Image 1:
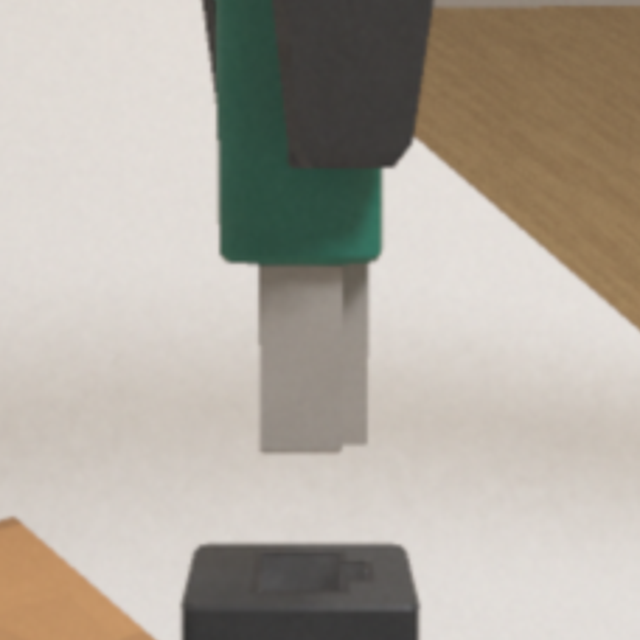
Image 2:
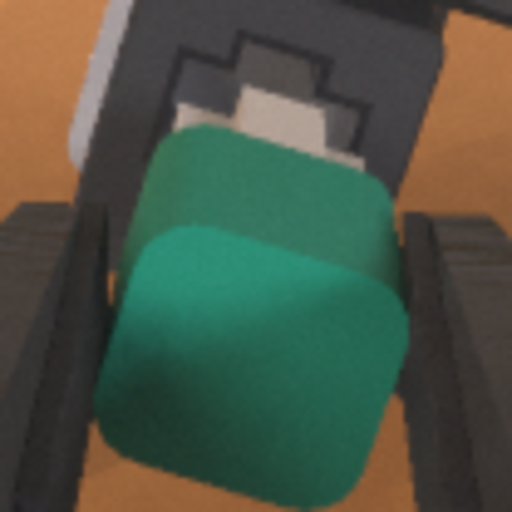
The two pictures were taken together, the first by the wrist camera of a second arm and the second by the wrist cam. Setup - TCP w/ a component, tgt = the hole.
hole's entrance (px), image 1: (300, 572)
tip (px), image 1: (300, 440)
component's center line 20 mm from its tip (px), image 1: (300, 193)
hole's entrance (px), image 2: (257, 134)
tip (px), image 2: (256, 180)
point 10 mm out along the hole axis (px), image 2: (256, 174)
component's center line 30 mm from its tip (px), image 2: (251, 336)
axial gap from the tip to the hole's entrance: 11.5 mm
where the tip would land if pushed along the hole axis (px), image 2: (257, 133)
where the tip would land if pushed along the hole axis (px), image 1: (300, 572)
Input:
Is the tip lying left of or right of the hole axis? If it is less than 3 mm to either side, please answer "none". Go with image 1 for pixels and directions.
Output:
none
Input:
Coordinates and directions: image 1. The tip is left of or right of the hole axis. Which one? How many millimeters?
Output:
0.0 mm
